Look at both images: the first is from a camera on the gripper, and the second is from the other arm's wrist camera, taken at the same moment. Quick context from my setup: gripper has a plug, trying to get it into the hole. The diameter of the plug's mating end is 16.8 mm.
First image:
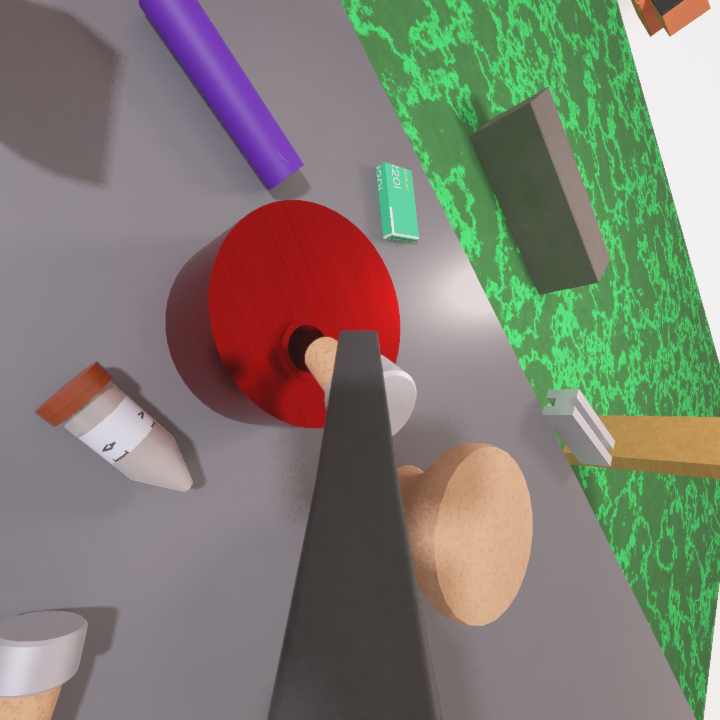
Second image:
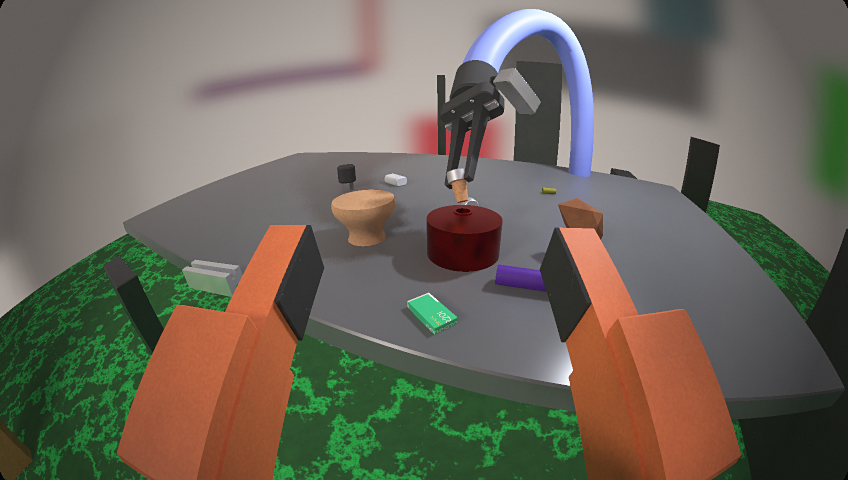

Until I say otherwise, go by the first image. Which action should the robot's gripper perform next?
Swing the plug's tail end 29° toward the top of the picture and 10° further from the camera, pivoting on its tip. Shift the plug 2.8 mm toward the top of the picture and 2.1 mm further from the camera. Then push it straight in.
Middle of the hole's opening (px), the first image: (308, 348)
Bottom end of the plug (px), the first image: (322, 354)
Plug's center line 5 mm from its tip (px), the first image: (329, 361)
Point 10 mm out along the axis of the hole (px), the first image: (325, 345)
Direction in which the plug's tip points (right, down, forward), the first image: [-0.53, -0.43, 0.73]
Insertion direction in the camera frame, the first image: [-0.65, 0.08, 0.76]
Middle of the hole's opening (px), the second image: (463, 210)
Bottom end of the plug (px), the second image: (462, 201)
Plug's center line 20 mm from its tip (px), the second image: (459, 184)
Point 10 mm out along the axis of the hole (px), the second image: (463, 202)
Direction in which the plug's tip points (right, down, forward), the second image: [0.19, 0.98, -0.04]
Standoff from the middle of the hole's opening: 10.2 mm
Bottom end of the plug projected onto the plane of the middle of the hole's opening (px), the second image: (462, 209)
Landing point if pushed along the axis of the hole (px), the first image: (305, 357)

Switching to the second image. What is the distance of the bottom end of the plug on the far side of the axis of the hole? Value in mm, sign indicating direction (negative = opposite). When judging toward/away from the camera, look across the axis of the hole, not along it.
3.4

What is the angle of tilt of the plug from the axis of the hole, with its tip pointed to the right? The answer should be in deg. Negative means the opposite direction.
14

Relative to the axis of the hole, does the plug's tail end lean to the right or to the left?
Left
